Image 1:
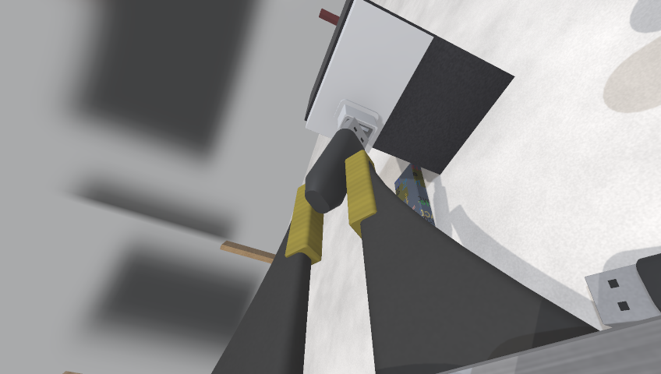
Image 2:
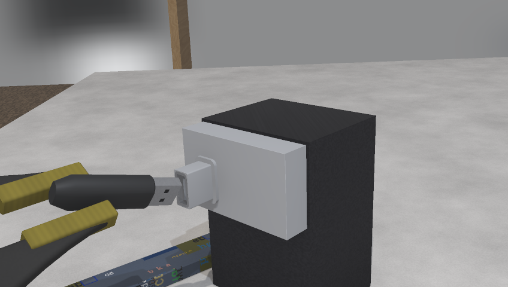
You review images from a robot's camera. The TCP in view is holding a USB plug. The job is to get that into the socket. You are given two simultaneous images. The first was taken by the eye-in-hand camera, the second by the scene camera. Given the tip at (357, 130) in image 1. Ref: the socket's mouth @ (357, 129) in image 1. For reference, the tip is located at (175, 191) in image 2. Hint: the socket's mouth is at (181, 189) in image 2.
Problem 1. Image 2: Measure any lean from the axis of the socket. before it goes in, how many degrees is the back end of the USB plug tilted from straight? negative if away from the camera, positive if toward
-3°
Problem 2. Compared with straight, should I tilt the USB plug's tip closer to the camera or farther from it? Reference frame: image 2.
Farther from the camera.
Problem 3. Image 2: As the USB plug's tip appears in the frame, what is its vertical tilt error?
Tip tilted down
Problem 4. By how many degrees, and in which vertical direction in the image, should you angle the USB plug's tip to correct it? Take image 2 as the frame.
18° up
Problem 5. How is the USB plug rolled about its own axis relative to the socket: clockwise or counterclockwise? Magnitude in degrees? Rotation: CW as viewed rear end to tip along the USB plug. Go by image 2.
clockwise, 32°
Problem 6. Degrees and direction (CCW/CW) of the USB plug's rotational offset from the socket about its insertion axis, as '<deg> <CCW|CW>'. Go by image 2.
32 CW
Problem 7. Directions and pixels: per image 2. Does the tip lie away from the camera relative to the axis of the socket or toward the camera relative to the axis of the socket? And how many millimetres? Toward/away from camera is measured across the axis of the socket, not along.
toward, 0.9 mm
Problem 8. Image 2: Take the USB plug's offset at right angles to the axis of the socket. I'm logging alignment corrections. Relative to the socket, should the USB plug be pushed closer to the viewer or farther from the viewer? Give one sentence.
It should be pushed farther from the viewer.
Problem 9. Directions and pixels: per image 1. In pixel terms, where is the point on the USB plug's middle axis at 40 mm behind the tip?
(326, 186)
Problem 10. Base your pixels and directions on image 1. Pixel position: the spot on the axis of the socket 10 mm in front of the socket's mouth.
(359, 138)
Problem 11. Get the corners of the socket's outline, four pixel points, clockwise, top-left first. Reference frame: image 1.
(347, 118), (373, 129), (368, 139), (342, 128)
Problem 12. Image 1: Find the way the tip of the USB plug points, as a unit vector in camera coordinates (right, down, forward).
[0.32, -0.59, 0.74]
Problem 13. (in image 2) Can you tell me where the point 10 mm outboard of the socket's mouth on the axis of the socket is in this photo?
(162, 197)
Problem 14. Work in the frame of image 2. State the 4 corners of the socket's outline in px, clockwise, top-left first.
(176, 173), (184, 176), (187, 205), (179, 202)
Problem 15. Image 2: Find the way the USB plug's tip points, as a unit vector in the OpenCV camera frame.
[0.79, 0.05, 0.61]
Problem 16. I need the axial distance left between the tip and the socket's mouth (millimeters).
3.9 mm
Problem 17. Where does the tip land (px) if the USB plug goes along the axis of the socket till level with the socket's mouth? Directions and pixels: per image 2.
(182, 188)
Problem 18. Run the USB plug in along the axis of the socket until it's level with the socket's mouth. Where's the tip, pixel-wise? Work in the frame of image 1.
(357, 127)
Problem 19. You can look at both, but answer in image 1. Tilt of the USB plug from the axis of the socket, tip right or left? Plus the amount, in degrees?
right, 19°
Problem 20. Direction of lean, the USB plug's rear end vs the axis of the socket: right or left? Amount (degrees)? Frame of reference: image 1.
left, 19°
